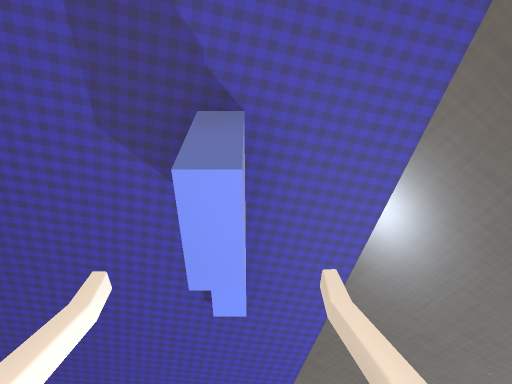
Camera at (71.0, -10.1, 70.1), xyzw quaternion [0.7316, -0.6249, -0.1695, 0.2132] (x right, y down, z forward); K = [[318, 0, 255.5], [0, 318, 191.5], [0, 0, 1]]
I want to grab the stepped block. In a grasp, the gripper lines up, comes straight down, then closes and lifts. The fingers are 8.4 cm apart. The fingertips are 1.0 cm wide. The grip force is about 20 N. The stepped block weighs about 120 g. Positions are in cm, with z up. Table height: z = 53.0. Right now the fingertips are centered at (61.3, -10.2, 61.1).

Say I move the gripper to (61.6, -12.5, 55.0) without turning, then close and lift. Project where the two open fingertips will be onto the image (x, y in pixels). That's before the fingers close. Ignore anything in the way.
(192, 198) and (341, 197)

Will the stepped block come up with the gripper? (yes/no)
yes
